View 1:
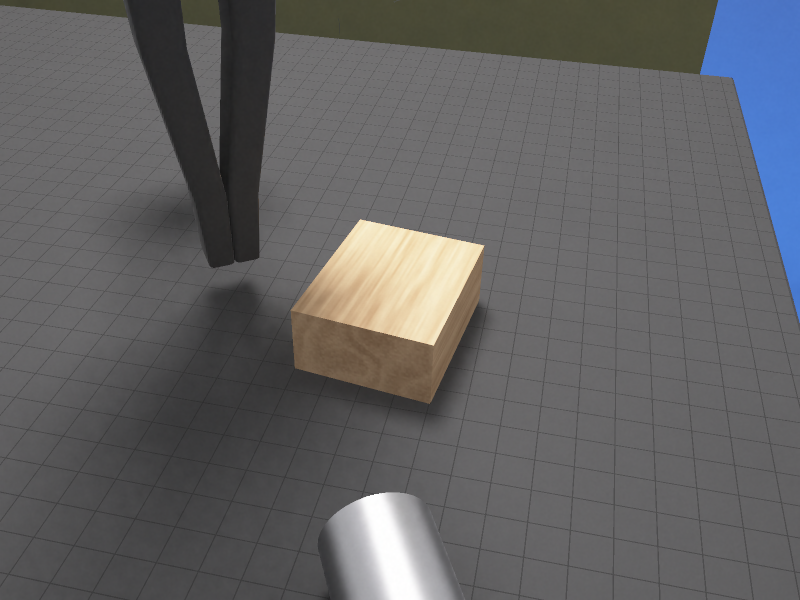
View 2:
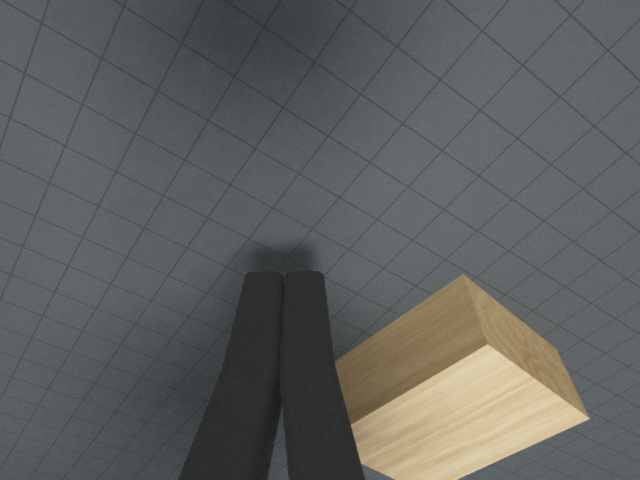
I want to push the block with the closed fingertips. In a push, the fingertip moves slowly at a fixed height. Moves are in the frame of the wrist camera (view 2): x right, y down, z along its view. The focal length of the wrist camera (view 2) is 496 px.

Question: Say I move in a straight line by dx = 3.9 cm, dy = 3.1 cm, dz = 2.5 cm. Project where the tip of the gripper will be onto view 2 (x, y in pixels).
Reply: (418, 387)

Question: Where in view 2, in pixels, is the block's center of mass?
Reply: (442, 394)

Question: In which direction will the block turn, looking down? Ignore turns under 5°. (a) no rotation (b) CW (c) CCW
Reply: a
